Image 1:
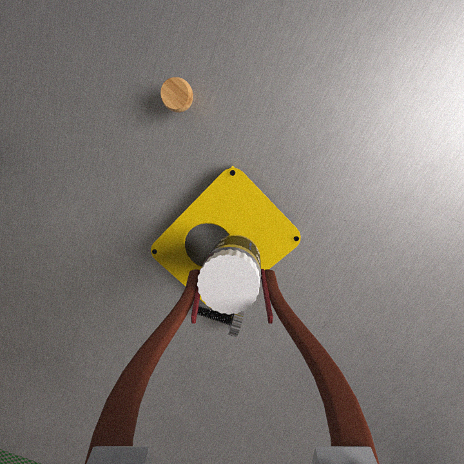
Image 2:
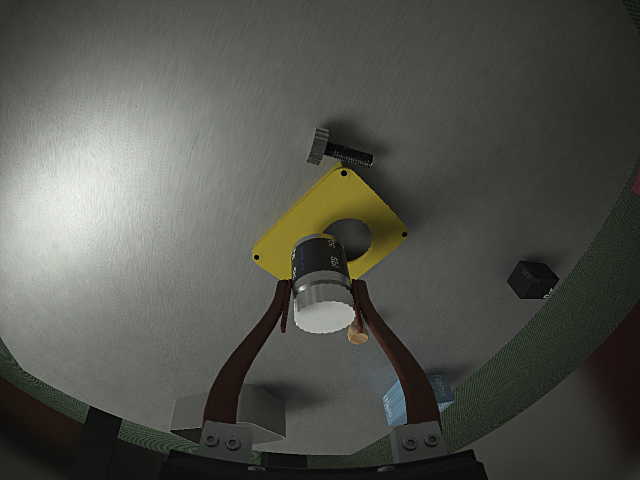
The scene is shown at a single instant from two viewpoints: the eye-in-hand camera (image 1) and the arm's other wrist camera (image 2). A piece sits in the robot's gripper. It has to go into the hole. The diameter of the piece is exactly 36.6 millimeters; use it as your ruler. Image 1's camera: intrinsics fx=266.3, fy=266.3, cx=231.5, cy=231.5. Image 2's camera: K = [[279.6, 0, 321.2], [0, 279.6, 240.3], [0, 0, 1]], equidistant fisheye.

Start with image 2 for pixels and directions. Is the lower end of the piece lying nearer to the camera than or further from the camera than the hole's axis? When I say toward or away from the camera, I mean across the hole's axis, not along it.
nearer
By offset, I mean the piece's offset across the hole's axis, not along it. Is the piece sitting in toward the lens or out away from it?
in
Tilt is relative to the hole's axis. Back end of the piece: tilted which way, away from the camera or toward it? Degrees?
Away from the camera, 9°
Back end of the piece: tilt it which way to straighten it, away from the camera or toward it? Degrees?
Toward the camera, 9°
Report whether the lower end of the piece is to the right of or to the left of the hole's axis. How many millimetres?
22.3 mm left
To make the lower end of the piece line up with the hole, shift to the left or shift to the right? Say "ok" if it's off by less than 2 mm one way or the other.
right
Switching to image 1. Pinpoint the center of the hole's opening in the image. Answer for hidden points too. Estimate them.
(208, 247)
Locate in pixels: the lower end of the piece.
(235, 258)
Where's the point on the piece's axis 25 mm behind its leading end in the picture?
(232, 268)
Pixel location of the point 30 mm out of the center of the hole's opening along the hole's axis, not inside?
(201, 263)
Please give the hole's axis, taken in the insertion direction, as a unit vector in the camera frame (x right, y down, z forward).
[0.08, -0.33, 0.94]
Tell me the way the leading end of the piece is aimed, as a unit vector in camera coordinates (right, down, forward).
[0.09, -0.18, 0.98]
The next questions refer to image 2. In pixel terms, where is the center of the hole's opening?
(347, 242)
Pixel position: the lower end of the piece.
(317, 251)
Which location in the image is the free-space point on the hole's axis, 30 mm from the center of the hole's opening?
(354, 267)
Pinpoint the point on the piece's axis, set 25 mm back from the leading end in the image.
(320, 278)
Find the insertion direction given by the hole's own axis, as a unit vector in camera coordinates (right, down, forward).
[-0.08, -0.55, 0.83]
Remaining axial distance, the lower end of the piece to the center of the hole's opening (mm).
13.3 mm
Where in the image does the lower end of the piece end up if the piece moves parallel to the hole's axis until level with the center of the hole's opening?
(316, 241)
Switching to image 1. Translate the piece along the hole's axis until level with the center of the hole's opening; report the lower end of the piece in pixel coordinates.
(237, 251)
